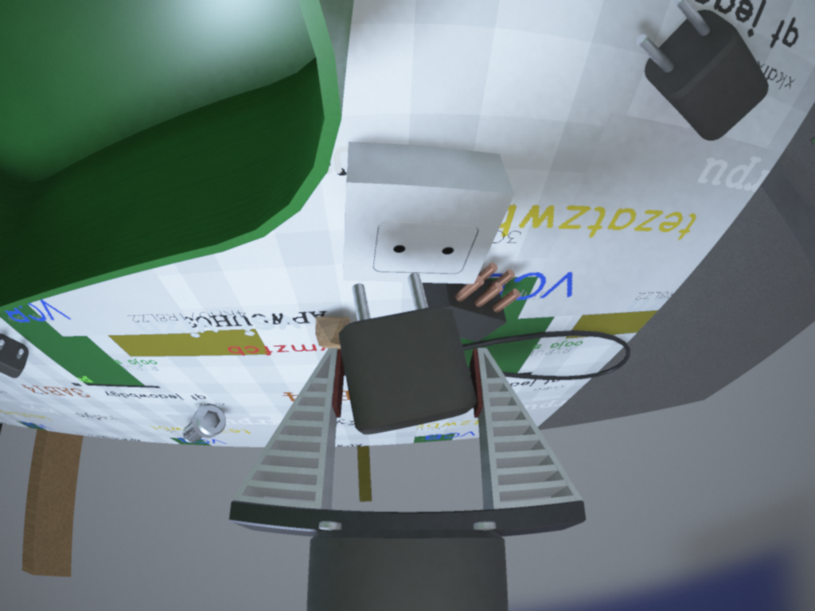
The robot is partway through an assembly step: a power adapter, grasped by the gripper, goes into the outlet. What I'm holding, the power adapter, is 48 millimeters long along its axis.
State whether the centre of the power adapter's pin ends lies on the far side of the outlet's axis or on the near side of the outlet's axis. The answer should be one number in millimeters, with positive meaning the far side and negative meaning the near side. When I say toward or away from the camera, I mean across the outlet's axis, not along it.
-10

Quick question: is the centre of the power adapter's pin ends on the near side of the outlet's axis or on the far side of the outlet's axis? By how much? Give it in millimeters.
near side, 10 mm

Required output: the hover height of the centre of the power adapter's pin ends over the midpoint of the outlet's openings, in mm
20 mm

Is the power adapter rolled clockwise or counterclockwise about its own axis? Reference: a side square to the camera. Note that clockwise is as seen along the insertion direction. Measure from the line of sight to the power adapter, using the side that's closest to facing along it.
clockwise

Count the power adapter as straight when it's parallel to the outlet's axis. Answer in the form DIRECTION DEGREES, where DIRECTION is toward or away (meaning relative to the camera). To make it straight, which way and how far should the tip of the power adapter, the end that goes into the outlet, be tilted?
away 10

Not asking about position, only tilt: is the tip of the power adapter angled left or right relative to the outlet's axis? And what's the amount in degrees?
left, 7 deg

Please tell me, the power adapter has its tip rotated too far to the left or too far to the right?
Too far to the left.

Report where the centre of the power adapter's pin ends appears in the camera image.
(385, 280)

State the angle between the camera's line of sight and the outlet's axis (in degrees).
51 deg

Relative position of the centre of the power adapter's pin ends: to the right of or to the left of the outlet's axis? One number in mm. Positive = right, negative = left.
-15

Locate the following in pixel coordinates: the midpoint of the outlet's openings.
(423, 249)

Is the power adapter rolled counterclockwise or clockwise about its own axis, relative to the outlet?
counterclockwise

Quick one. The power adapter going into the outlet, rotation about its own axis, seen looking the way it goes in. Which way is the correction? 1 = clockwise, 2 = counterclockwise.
1

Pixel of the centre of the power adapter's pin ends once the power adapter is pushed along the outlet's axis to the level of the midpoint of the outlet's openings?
(383, 236)

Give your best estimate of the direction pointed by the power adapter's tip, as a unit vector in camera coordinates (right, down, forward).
[-0.21, -0.91, 0.37]

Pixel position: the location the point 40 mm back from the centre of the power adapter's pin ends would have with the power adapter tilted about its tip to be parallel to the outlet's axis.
(392, 393)

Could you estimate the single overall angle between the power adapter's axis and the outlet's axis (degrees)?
13 deg
